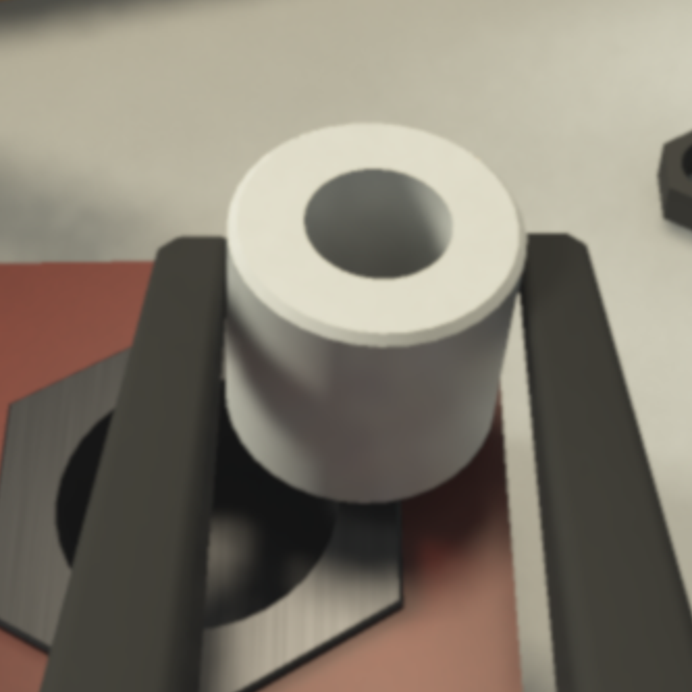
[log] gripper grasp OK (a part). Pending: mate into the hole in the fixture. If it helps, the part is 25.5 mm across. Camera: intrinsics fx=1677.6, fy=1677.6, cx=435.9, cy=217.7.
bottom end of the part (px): (361, 388)
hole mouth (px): (198, 497)
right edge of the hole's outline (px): (338, 482)
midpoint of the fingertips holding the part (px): (373, 250)
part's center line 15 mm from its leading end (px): (372, 286)
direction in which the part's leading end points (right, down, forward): [-0.10, 0.67, 0.73]
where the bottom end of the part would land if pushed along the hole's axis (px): (361, 396)
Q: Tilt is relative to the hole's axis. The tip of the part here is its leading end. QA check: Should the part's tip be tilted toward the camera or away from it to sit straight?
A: The tip should be tilted 4° away from the camera.
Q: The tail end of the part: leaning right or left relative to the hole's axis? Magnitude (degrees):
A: 5 deg right
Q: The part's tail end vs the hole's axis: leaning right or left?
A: right
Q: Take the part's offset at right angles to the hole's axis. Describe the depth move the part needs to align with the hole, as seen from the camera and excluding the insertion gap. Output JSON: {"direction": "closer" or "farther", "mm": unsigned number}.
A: {"direction": "closer", "mm": 8.9}
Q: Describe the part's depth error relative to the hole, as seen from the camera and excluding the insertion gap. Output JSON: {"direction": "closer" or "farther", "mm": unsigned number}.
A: {"direction": "farther", "mm": 8.9}
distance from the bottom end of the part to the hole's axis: 18.4 mm
